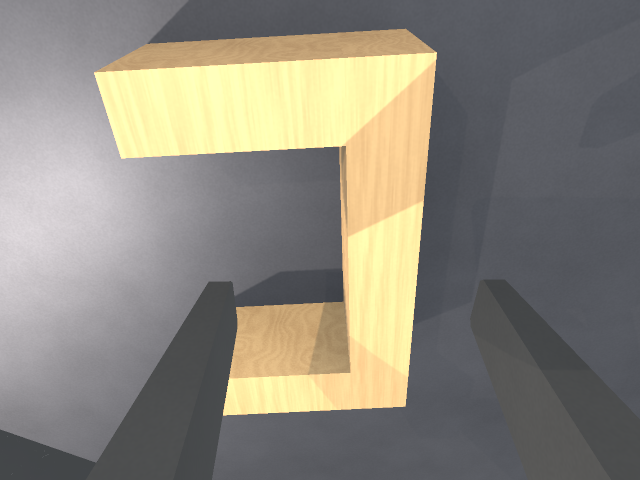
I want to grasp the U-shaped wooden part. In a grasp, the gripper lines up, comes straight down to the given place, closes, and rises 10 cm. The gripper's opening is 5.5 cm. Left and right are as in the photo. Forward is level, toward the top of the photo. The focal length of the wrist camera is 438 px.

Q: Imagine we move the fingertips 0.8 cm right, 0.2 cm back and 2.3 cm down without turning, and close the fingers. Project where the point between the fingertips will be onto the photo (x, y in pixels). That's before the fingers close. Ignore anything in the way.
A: [378, 249]

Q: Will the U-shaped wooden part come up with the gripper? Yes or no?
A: Yes

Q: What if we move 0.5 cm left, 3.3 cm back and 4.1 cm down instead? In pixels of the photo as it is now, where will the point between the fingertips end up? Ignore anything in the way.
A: [327, 297]

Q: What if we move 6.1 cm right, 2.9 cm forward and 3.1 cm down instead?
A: [589, 130]
